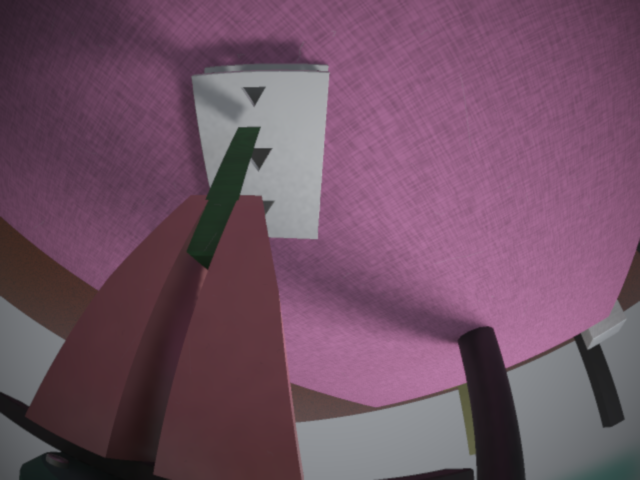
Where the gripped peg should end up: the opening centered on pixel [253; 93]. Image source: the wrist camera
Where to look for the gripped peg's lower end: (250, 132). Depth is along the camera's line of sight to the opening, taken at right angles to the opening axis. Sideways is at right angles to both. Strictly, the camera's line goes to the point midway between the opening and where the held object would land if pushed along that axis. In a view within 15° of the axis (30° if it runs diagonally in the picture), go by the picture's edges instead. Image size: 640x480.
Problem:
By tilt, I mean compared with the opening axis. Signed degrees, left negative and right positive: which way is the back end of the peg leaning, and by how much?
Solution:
+2.4°

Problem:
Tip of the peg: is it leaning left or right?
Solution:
Left.

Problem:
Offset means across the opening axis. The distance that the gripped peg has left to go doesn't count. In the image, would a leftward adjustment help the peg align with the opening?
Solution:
Yes

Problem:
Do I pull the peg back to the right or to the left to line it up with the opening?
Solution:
left

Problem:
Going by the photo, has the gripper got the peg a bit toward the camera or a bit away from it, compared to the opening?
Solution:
A bit away from the camera, 15.1 mm.

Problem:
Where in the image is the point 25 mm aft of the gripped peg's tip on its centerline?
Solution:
(241, 154)

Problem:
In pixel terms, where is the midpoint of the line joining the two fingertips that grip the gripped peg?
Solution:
(229, 207)

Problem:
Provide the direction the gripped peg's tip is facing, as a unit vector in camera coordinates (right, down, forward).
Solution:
[-0.05, -0.72, 0.69]

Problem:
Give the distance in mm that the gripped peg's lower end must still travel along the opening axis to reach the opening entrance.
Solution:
11.8 mm

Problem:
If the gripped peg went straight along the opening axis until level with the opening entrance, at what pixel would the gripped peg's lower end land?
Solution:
(254, 123)

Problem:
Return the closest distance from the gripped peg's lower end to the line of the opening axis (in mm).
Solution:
17.7
